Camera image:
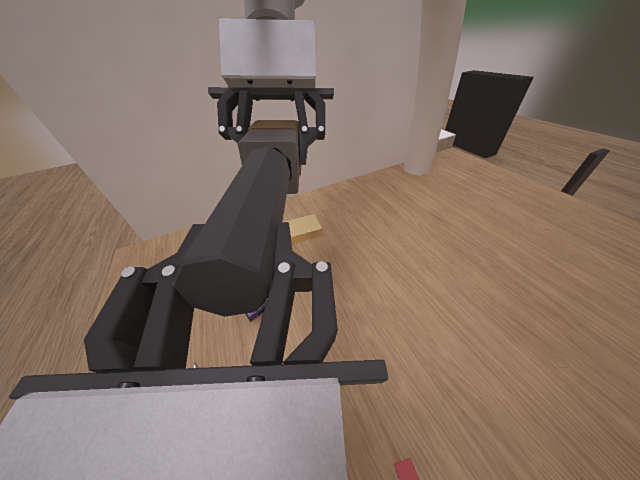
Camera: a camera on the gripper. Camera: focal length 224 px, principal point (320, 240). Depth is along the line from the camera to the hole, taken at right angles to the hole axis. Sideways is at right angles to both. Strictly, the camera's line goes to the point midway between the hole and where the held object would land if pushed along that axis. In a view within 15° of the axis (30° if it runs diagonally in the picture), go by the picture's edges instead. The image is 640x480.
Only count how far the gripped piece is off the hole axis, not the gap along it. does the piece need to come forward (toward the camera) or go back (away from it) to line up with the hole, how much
back, 2 mm
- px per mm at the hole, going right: 1.3
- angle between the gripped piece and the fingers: 14°
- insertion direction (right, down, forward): [-0.05, -0.62, 0.79]
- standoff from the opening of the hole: 2 mm
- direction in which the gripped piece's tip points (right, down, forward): [-0.05, -0.62, 0.79]
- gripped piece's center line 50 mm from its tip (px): (257, 196)
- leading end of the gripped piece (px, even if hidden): (268, 168)
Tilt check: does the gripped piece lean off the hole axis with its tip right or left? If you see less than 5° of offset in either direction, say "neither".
neither
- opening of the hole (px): (270, 169)
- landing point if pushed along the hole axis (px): (268, 167)
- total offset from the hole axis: 2 mm
